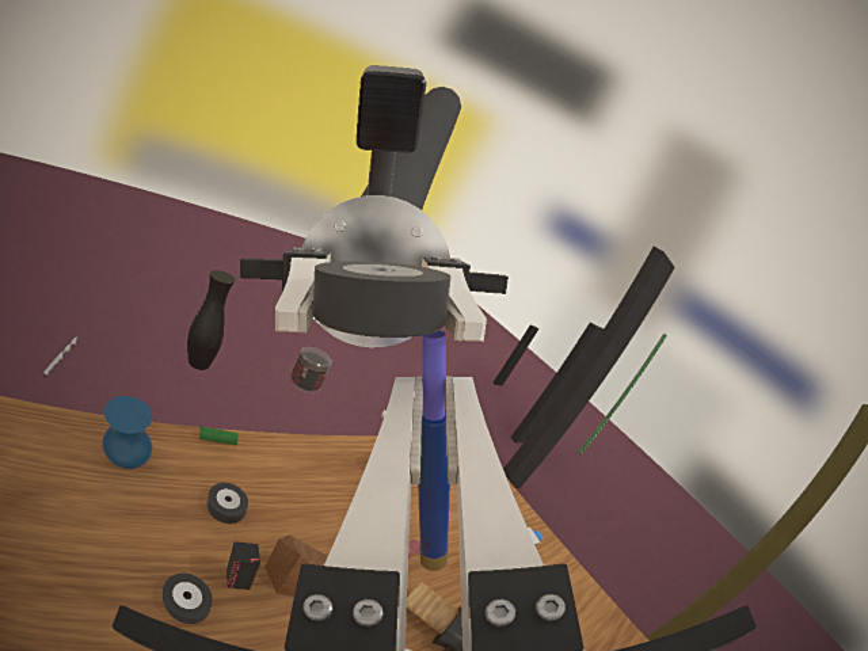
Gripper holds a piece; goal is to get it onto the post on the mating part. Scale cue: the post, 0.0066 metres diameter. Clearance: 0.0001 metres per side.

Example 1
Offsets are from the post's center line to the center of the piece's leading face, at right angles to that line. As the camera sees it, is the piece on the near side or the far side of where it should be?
the near side
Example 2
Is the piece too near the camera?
Yes
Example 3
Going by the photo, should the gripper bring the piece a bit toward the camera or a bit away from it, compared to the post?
A bit away from the camera, 3 mm.
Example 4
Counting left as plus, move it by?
-15 mm
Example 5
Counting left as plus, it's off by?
15 mm
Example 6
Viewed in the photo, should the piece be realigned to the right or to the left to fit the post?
Right
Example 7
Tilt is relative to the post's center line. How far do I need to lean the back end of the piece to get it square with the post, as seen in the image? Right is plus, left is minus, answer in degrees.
-6°
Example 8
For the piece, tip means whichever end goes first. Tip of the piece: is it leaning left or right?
Left.
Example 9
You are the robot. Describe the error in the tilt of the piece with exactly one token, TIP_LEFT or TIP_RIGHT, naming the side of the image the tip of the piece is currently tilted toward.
TIP_LEFT
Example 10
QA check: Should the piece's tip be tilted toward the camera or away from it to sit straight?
The tip should be tilted 4° away from the camera.
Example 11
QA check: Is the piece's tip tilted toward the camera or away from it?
The tip is tilted 4° toward the camera.
